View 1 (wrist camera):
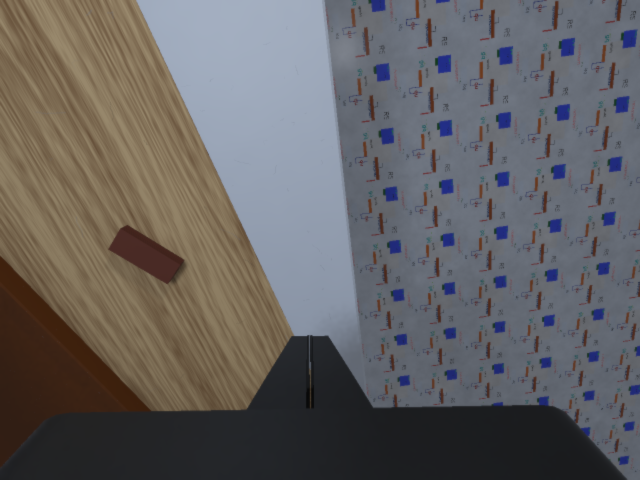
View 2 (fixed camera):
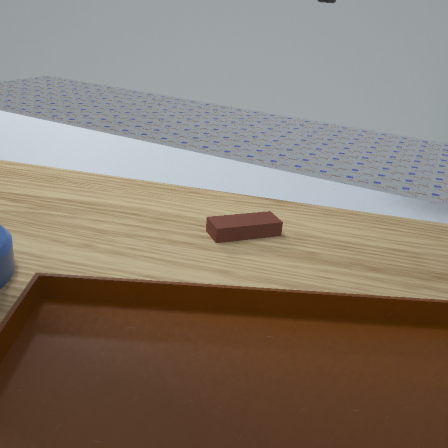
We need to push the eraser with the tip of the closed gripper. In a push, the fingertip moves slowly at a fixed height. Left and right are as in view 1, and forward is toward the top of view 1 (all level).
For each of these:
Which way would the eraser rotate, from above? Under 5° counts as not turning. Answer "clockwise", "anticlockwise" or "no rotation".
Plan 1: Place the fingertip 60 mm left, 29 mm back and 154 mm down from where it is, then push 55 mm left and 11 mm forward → no rotation
